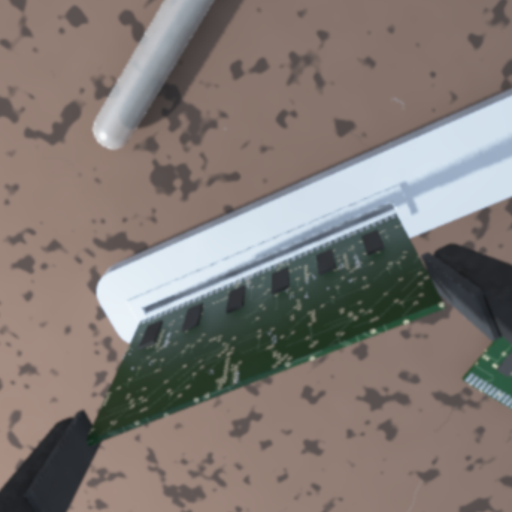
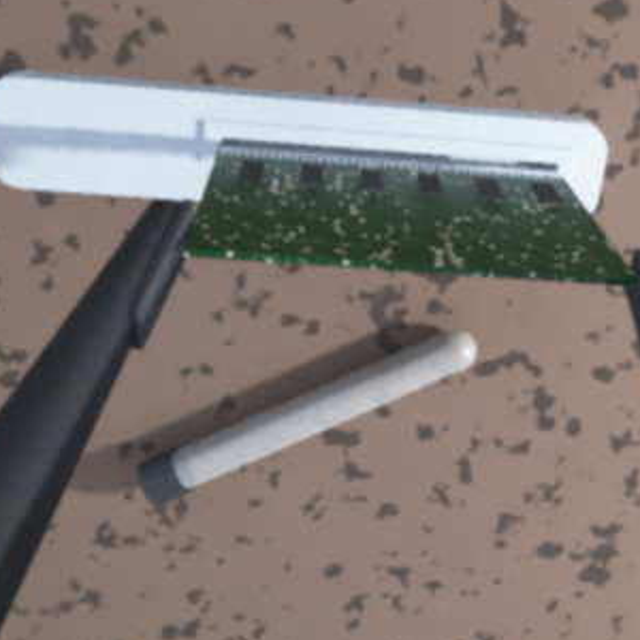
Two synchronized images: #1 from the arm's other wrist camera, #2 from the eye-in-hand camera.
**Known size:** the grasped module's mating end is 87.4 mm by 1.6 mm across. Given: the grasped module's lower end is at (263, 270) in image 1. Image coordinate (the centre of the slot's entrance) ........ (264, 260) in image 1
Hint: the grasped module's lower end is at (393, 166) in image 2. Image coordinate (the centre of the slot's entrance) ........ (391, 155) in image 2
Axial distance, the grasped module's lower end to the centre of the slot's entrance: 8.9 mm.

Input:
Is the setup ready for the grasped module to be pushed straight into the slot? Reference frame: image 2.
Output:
Yes. It's lined up and straight, so slide it straight in.
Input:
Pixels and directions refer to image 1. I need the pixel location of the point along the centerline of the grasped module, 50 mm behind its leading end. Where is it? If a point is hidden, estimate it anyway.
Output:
(258, 347)
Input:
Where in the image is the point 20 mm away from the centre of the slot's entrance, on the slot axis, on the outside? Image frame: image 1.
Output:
(261, 284)
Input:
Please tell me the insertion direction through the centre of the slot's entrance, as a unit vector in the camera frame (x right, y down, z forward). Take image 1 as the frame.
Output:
[0.04, -0.38, 0.92]
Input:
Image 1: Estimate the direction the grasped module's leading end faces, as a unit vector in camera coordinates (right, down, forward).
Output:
[0.04, -0.38, 0.93]
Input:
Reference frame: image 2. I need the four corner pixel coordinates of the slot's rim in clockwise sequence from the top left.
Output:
(225, 138), (552, 163), (550, 172), (225, 147)
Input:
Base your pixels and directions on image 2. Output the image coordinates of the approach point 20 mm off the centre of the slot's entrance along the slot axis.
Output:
(397, 180)
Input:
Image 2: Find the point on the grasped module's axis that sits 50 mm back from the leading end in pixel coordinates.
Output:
(409, 240)
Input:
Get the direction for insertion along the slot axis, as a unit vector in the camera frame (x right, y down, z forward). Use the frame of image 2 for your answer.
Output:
[-0.07, -0.41, 0.91]
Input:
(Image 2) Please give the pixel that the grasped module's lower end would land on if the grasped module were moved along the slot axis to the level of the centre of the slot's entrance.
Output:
(390, 155)
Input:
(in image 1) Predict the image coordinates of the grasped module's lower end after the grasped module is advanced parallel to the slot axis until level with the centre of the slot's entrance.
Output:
(264, 260)
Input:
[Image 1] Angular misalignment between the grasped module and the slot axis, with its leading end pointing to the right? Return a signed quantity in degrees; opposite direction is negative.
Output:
0
